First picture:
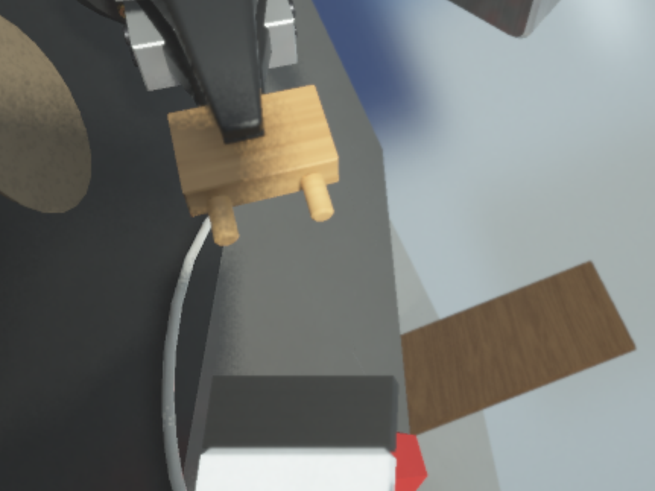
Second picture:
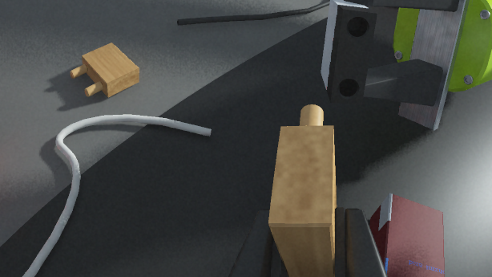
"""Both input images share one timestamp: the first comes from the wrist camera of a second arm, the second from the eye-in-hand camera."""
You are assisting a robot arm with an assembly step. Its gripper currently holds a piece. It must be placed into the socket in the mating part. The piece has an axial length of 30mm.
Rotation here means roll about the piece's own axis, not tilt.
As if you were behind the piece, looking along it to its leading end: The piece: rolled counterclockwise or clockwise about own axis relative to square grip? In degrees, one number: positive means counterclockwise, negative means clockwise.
0
